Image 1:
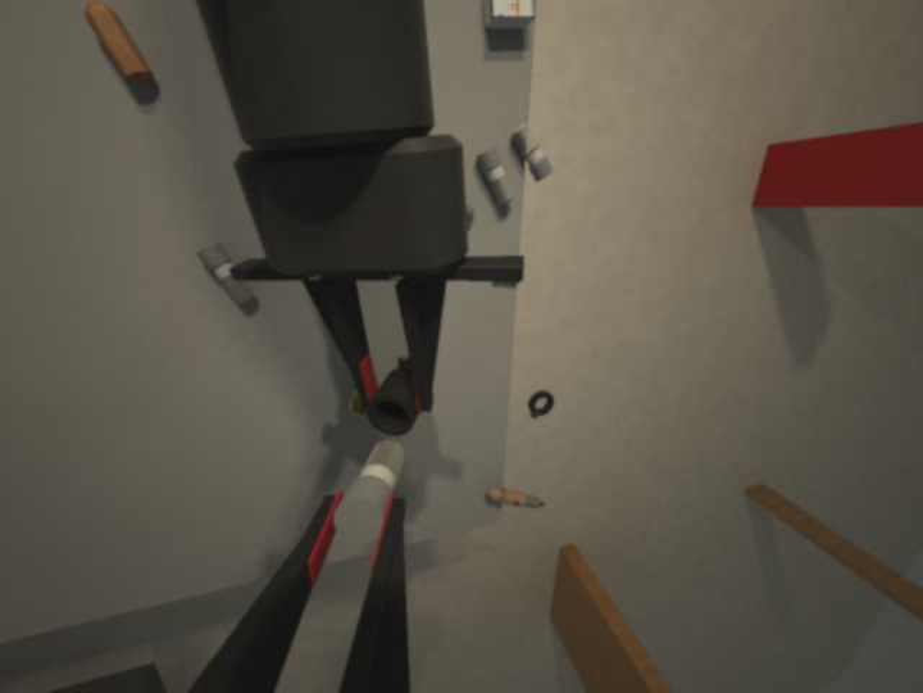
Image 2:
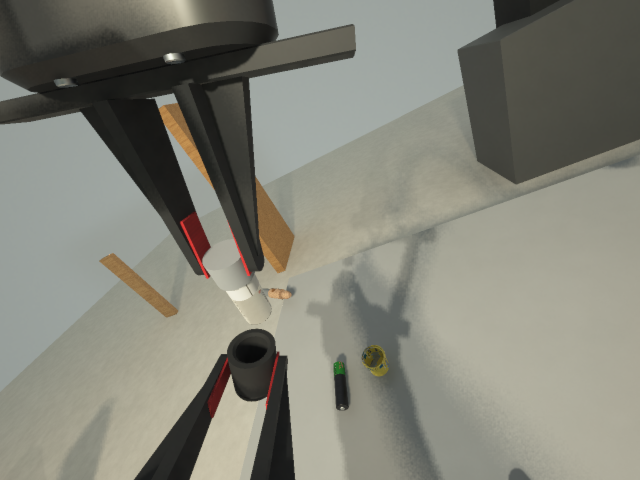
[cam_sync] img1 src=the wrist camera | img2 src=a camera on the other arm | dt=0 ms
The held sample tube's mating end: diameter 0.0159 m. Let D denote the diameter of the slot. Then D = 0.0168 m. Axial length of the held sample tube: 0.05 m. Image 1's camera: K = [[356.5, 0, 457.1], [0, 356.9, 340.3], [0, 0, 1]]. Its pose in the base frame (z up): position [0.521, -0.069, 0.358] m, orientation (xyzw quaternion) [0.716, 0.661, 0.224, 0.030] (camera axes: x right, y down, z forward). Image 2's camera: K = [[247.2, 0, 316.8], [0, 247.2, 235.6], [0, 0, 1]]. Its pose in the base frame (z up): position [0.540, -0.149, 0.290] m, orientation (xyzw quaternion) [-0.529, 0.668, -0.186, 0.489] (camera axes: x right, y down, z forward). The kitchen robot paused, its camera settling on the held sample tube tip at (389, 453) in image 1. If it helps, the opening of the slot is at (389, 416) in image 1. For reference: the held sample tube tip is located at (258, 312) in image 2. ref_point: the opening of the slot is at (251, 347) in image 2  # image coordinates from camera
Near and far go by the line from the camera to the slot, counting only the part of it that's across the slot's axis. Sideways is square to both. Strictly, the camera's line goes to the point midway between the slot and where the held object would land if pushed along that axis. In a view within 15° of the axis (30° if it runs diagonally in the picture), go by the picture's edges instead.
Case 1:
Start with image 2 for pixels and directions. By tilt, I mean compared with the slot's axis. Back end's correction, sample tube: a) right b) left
a

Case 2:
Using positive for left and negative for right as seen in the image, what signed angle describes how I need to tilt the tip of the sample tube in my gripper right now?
14.1°

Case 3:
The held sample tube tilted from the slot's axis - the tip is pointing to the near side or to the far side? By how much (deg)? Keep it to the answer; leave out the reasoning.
far side, 11.8°

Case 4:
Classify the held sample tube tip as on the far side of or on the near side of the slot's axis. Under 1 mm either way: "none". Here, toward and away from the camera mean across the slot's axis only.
far side

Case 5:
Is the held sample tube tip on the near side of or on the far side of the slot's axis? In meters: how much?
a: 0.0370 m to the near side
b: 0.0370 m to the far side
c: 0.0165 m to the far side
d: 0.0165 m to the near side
c
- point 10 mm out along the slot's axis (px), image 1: (382, 429)
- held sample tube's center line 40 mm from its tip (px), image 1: (366, 504)
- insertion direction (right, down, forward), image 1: [0.19, -0.45, 0.88]
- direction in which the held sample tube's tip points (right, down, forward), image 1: [0.03, -0.19, 0.98]
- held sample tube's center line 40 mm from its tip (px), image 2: (232, 268)
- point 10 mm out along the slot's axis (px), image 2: (249, 333)
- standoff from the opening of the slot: 0.0071 m
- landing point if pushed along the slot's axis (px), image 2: (260, 321)
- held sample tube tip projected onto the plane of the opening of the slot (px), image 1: (394, 443)
